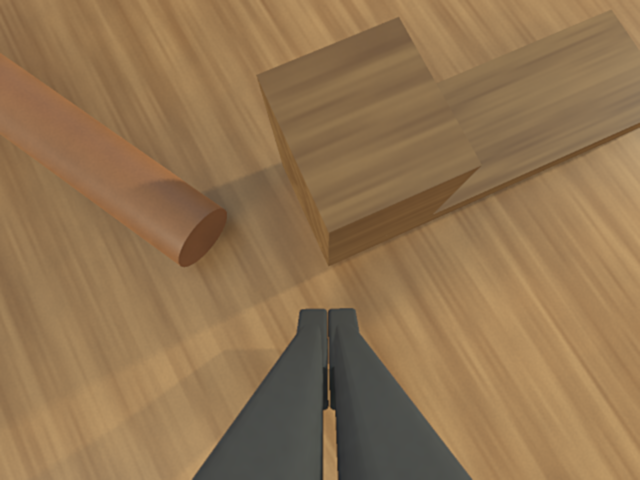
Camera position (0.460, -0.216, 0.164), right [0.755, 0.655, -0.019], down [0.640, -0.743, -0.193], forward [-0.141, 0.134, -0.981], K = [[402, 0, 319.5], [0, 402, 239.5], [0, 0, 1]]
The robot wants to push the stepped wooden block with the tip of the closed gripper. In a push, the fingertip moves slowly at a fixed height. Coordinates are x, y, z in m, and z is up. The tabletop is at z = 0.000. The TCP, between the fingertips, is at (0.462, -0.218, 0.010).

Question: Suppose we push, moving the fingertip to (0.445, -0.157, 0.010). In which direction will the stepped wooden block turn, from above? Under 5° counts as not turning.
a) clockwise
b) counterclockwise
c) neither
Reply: a

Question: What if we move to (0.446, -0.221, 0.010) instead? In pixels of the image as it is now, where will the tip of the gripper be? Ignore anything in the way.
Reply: (291, 304)
